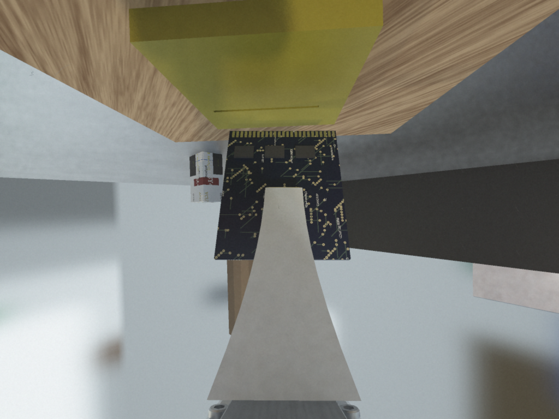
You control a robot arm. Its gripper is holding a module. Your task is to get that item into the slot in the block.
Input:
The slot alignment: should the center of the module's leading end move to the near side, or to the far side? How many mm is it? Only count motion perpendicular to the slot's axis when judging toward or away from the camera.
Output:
far side, 0.6 mm
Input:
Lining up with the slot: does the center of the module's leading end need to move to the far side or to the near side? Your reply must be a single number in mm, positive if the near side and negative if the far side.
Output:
-0.6
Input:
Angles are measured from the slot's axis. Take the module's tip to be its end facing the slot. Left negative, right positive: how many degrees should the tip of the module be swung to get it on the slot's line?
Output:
-2.1°
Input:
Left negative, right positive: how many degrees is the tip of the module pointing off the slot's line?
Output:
2.1°
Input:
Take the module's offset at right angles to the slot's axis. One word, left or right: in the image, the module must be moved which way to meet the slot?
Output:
left
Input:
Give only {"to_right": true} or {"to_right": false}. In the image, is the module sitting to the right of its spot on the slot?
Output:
{"to_right": true}
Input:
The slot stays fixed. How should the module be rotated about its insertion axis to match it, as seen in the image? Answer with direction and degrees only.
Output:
counterclockwise 2.9 degrees
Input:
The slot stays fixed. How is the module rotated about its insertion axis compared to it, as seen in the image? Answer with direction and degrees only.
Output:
clockwise 2.9 degrees
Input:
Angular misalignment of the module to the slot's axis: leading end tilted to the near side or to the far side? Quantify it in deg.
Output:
far side, 25.1°
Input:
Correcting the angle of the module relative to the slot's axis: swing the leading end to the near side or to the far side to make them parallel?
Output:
near side
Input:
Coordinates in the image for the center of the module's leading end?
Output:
(282, 131)
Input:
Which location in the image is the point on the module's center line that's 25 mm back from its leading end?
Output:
(282, 175)
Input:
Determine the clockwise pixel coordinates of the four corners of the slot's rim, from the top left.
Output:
(213, 110), (318, 105), (318, 107), (214, 112)
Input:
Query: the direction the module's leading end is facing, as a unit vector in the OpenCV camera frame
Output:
[0.00, -0.91, 0.41]
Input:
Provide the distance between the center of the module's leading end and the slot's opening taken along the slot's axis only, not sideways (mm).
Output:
11.3 mm
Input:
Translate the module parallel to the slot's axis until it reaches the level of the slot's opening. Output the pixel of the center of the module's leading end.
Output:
(281, 108)
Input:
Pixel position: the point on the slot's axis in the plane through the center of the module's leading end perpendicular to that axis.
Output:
(266, 132)
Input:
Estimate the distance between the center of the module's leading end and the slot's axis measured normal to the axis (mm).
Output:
8.0 mm
